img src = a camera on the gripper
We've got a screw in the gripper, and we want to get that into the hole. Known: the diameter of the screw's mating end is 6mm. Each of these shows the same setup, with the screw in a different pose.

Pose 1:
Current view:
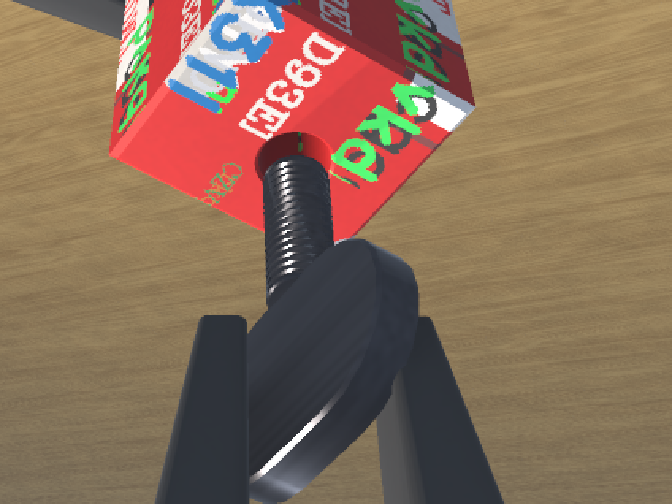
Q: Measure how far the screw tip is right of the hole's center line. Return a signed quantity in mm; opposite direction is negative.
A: 0.0
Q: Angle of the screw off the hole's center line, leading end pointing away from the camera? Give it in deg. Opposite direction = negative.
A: 0
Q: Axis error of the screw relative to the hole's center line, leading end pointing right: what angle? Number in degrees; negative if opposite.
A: 0
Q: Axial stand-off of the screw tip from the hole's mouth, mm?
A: 2.3 mm

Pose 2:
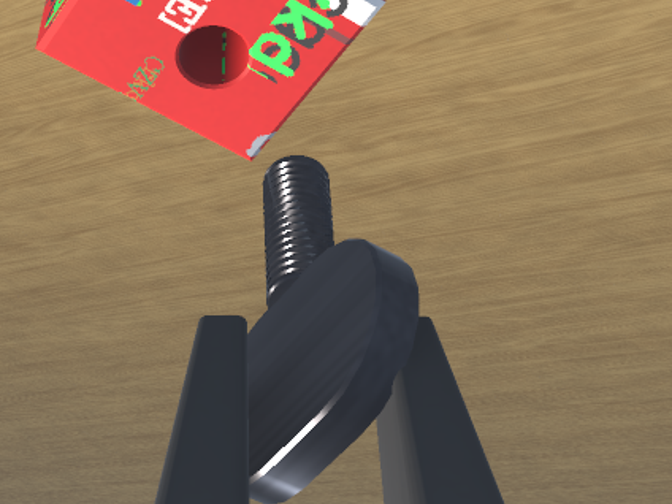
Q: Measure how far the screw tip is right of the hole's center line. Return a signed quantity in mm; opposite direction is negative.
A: 7.5
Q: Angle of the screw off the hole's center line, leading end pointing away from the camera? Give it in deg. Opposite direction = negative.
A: 0
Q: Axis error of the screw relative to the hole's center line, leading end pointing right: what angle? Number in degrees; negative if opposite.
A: -1
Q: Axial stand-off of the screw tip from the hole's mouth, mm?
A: 12.6 mm

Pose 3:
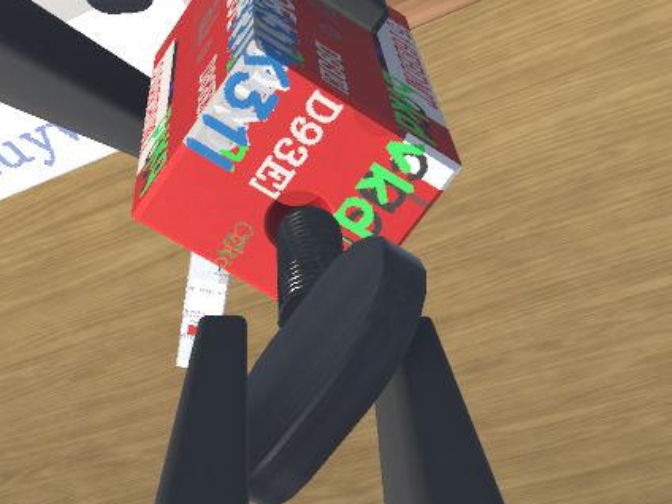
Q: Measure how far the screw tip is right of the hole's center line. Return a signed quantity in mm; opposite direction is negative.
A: 0.7
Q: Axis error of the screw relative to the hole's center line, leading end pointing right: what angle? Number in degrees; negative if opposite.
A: 2
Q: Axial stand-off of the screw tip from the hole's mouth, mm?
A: 10.4 mm

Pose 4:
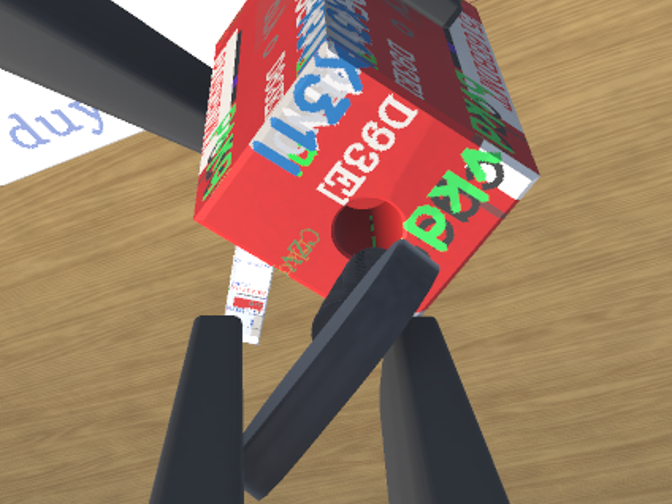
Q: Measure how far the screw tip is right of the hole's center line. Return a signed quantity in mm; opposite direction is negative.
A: 0.2
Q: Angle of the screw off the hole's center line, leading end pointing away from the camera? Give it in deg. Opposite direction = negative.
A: 13
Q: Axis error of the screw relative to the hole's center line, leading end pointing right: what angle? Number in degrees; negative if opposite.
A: 11
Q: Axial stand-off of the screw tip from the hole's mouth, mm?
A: 6.7 mm

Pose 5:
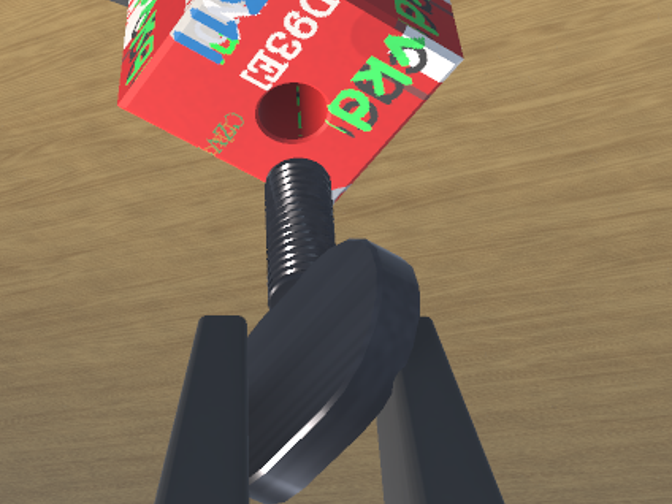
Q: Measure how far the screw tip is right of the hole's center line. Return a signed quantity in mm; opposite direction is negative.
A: 0.0
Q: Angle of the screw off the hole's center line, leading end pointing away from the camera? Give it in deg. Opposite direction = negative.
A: 0
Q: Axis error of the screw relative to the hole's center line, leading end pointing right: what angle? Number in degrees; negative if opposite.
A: 0
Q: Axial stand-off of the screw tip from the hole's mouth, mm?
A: 11.0 mm

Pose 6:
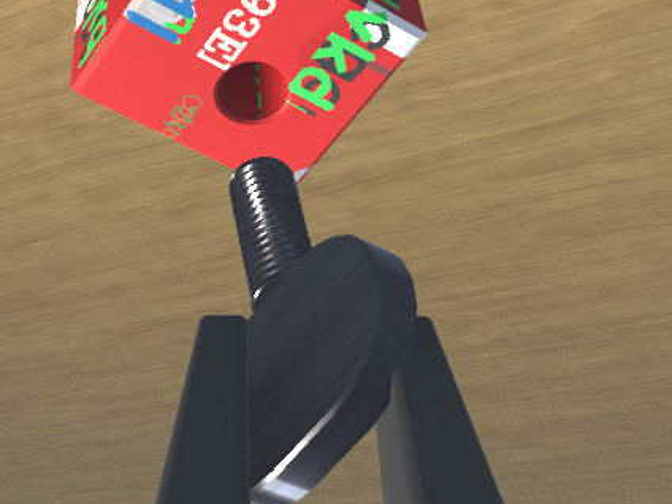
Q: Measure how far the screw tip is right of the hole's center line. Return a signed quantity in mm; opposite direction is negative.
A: 0.1
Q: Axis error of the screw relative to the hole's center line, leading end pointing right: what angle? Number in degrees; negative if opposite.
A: -5
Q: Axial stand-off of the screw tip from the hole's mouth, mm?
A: 8.9 mm

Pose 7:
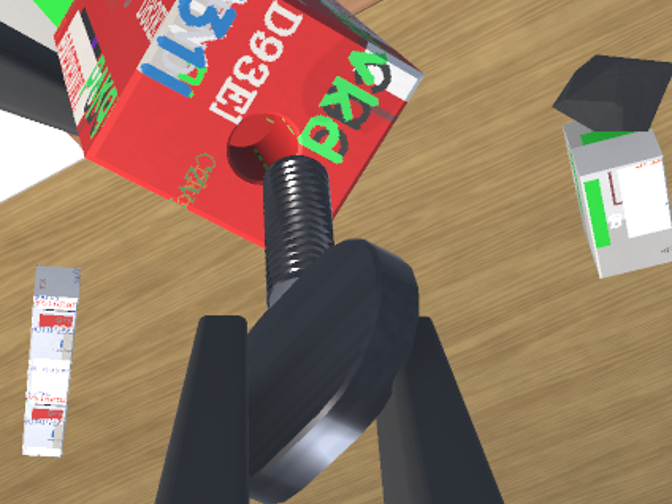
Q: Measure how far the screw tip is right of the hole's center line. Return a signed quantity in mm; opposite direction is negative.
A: 1.2
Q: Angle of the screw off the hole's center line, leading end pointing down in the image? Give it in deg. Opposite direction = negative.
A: -19
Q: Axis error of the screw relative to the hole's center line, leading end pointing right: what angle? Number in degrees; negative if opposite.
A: 10
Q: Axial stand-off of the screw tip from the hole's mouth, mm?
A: 7.9 mm

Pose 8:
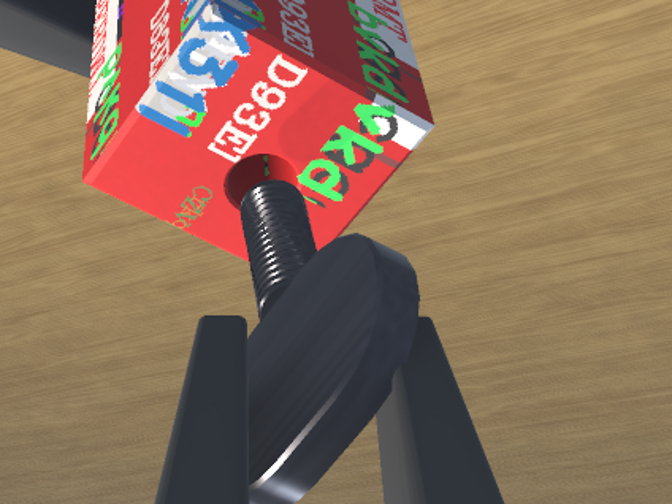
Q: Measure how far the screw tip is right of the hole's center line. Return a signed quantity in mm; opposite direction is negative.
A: 0.7
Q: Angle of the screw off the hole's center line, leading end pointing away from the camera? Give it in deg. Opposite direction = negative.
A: 4
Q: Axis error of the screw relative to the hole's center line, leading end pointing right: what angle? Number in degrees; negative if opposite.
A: -3
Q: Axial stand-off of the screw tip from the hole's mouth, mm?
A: 4.9 mm
